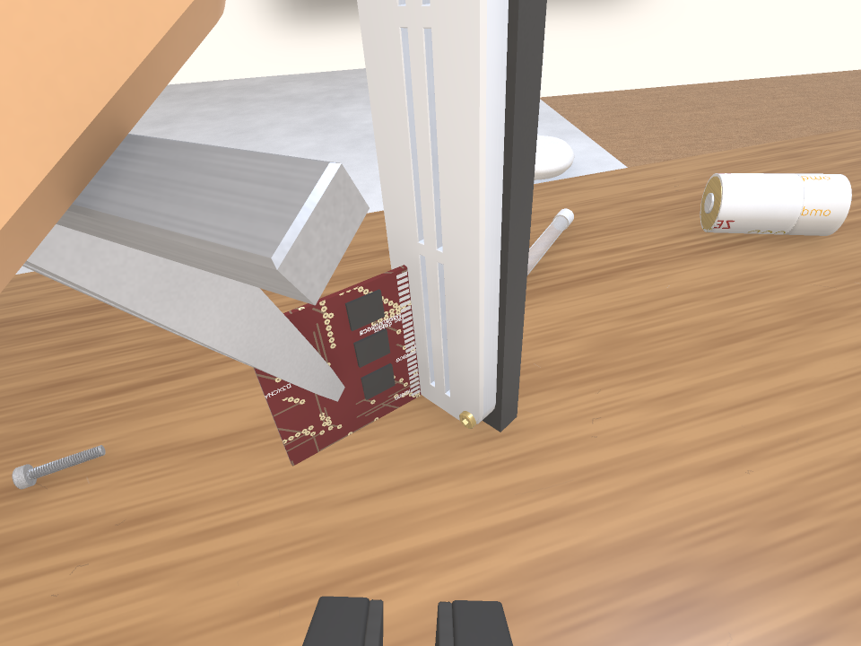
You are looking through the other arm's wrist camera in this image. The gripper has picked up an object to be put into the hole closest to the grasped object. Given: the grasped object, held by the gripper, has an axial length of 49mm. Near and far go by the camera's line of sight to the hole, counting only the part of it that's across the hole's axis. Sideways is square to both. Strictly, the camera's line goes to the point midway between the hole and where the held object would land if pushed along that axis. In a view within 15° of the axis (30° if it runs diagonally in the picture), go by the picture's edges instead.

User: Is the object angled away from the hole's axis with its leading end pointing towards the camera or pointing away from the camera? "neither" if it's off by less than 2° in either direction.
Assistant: towards
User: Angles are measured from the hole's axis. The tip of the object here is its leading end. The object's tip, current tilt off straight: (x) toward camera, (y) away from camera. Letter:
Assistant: x
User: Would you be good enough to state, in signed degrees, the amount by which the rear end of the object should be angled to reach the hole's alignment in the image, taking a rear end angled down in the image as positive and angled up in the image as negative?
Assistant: +7°
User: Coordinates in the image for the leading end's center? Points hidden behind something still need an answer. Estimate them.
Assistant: [413, 336]
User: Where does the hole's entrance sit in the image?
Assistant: [427, 327]
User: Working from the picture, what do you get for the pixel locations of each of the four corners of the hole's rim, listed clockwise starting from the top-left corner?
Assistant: [419, 255], [424, 257], [434, 386], [430, 383]
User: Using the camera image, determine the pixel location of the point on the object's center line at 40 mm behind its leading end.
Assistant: [297, 392]
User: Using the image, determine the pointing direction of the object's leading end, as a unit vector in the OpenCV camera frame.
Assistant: [0.81, -0.39, 0.43]
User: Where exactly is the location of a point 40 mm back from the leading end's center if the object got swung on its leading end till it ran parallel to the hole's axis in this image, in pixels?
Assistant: [310, 405]
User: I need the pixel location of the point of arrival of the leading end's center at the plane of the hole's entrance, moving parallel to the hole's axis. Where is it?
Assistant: [427, 327]
